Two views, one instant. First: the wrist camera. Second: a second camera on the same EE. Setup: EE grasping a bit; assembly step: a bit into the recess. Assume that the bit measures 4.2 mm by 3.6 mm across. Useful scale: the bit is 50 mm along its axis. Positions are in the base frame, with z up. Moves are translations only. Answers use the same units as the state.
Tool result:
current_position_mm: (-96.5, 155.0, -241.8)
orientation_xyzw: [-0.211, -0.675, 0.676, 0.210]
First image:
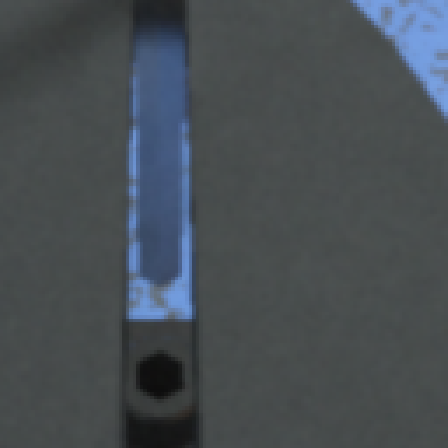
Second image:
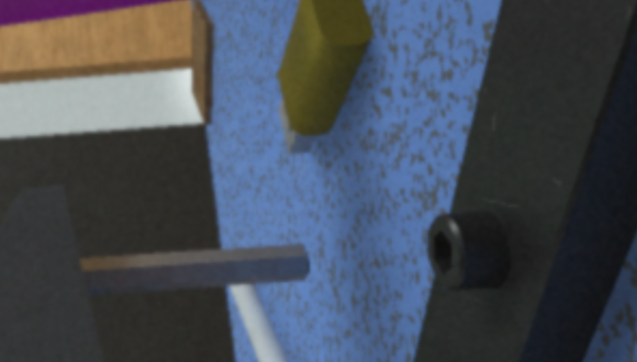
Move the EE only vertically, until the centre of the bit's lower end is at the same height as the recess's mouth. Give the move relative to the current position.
(0.0, 0.0, -15.1)
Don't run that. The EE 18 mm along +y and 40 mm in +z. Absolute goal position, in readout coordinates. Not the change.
(-96.5, 173.0, -201.8)
